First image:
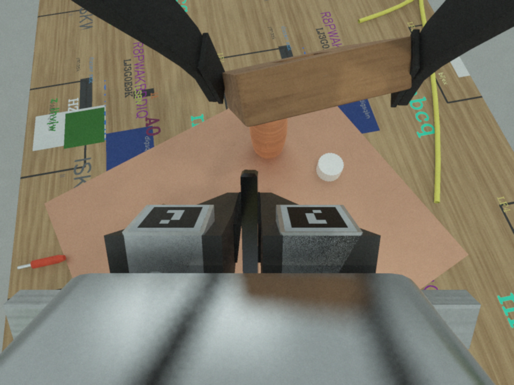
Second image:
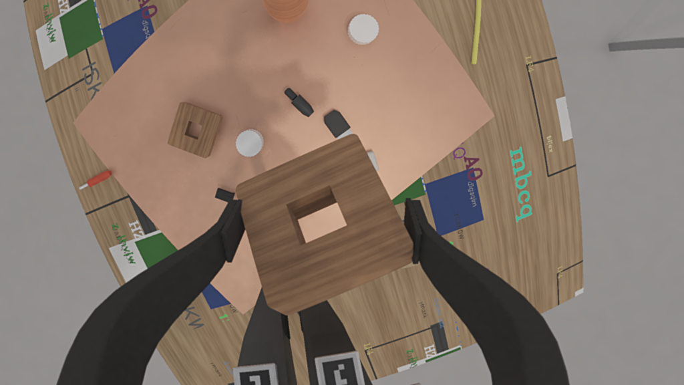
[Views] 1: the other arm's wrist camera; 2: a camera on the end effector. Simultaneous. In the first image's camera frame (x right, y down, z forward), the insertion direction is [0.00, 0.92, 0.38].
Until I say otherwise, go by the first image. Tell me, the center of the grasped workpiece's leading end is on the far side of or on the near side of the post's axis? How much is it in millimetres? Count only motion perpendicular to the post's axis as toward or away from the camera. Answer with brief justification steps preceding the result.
The first image: leading end at (304, 99), post at (249, 171)
The second image: leading end at (325, 229), post at (282, 257)
Let g be the gap along the axis, d the offset away from the first image's camera, and s the offset to the right in the first image
s ≈ 20.0 mm
In the first image it looks 25.4 mm out along the axis: 0.95 g + 0.32 d - 0.03 s = 25.4
In the second image it looks 3.4 mm out along the axis: 0.38 g + 0.88 d - 0.3 s = 3.4
Solving: g = 27.8 mm, d = -1.3 mm
Answer: 1.3 mm to the near side

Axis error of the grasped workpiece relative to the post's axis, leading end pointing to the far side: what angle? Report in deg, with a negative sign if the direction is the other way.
1

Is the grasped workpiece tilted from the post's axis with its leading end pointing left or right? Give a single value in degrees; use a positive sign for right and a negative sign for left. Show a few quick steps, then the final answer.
Leading end at (304, 99)
10 mm back along its center line: (300, 69)
If it were straight, that would be at (305, 69)
The difference has a component of 5.6 px left
At about 2.93 px/mm, that's 5.6 / 2.93 = 1.9 mm
Its rear end leans asin(1.9 / 10) = 11° that way, so its leading end points right
Answer: 11

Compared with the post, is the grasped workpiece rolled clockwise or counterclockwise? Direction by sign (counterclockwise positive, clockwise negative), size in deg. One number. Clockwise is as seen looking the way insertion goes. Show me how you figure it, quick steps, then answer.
Across its leading end, its midline runs from (235, 115) to (370, 83)
Matched to the post, that would run from (235, 112) to (377, 85)
So it's rolled about 14° counterclockwise
Answer: 14

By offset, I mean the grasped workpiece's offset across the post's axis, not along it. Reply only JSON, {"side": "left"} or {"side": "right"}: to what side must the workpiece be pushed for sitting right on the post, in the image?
{"side": "left"}

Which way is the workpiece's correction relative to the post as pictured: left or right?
Left

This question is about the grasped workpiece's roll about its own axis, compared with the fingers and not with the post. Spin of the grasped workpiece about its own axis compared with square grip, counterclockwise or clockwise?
counterclockwise
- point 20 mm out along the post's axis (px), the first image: (248, 120)
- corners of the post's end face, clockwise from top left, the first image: (244, 169), (255, 169), (254, 173), (243, 173)
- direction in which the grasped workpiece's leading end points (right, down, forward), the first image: [0.20, 0.90, 0.39]
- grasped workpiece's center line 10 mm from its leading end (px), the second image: (318, 219)
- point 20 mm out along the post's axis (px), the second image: (275, 240)
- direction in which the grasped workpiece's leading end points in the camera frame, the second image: [0.19, 0.46, 0.87]
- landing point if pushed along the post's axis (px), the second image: (328, 255)
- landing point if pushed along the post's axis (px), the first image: (300, 173)
